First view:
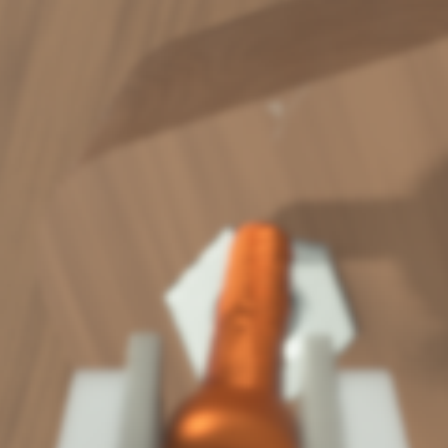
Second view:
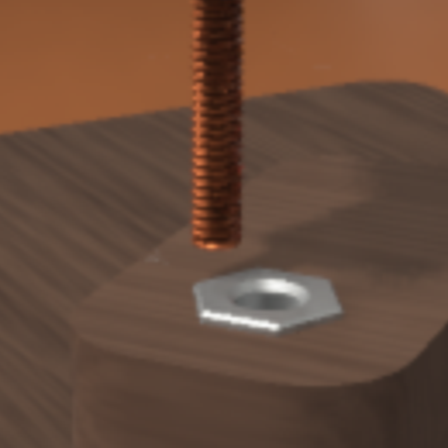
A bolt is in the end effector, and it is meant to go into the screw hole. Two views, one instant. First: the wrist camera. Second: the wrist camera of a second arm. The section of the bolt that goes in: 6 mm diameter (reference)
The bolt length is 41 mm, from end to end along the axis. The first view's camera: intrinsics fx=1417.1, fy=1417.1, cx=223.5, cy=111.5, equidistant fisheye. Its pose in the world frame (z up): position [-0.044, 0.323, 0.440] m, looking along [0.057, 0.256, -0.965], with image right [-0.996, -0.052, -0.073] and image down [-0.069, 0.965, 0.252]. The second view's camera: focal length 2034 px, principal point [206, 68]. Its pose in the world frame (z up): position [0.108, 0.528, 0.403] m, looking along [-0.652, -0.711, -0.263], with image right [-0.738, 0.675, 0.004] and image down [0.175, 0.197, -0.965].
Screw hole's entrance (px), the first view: [261, 318]
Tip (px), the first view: [261, 252]
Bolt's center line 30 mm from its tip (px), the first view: [240, 403]
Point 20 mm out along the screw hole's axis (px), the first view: [249, 415]
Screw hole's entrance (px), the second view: [267, 295]
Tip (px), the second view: [216, 242]
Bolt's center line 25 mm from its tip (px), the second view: [217, 30]
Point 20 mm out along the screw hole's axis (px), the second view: [269, 124]
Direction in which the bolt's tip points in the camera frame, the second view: [0.00, 0.96, 0.26]
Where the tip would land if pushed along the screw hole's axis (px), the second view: [216, 276]
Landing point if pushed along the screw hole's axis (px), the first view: [263, 236]
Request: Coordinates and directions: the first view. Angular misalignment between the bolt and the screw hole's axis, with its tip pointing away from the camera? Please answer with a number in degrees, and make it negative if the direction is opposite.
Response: 0
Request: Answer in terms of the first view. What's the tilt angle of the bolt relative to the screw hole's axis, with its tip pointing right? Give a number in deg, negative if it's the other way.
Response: 0
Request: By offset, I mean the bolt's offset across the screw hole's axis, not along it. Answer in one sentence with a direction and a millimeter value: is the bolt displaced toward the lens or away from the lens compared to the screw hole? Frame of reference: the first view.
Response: It is displaced 8.1 mm toward the lens.
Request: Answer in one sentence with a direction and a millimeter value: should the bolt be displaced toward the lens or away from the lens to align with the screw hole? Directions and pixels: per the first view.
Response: It should be displaced 8.1 mm away from the lens.
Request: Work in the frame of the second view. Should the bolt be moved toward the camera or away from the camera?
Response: toward the camera
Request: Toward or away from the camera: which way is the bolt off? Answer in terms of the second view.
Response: Away from the camera
